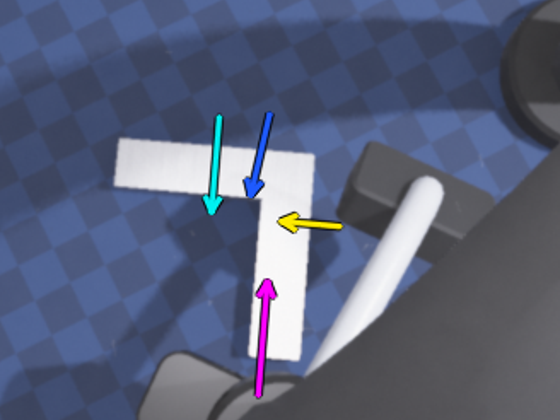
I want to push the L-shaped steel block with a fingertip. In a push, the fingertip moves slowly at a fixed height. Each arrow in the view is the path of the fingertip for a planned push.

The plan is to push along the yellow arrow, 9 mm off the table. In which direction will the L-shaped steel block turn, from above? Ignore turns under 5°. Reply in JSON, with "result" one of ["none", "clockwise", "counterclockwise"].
{"result": "none"}
